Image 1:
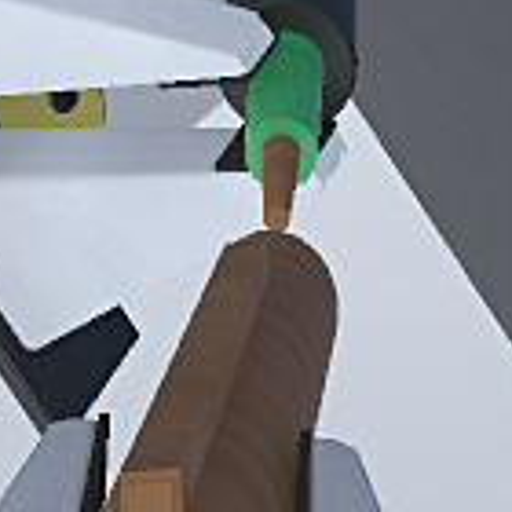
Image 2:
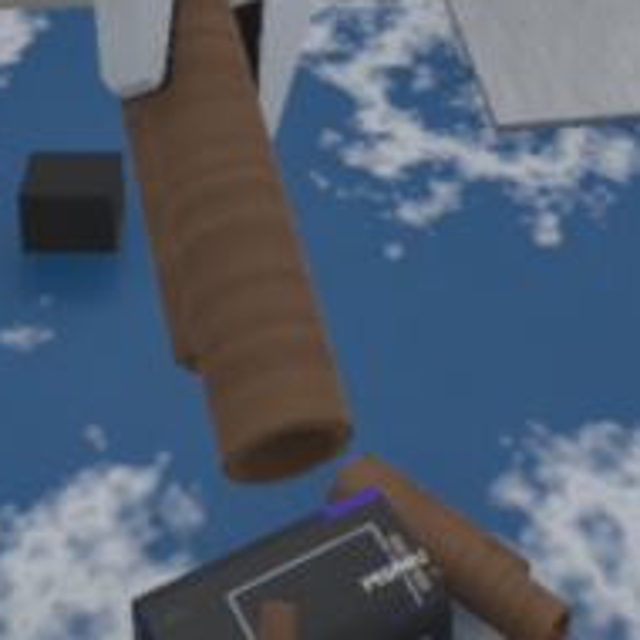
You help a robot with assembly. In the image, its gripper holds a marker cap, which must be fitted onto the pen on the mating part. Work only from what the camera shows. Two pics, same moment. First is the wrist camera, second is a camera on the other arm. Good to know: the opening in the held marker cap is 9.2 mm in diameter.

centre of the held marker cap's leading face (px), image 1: (272, 306)
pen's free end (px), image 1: (276, 220)
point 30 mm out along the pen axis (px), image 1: (260, 473)
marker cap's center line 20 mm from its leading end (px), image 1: (242, 396)
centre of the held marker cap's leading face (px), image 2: (289, 453)
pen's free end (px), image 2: (279, 604)
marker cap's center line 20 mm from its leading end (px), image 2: (237, 250)
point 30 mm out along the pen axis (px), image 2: (299, 249)
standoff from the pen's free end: 11.6 mm
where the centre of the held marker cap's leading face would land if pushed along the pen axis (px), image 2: (280, 604)
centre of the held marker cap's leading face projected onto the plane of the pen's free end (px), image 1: (277, 221)
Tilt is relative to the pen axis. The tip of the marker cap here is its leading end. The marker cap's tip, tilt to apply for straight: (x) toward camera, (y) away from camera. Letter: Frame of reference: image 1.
x
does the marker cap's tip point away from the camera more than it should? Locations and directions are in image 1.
yes
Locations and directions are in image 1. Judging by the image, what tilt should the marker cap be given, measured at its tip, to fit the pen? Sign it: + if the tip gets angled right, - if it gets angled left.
-6°
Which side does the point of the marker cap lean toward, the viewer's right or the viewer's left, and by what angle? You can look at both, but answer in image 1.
The viewer's right, 6°
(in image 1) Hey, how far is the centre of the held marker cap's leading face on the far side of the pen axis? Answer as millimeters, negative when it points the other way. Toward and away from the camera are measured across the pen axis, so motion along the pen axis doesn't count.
+0.1
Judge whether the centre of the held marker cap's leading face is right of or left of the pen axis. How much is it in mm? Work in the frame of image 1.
0.1 mm right
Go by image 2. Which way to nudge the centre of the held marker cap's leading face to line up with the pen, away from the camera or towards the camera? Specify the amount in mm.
0.0 mm
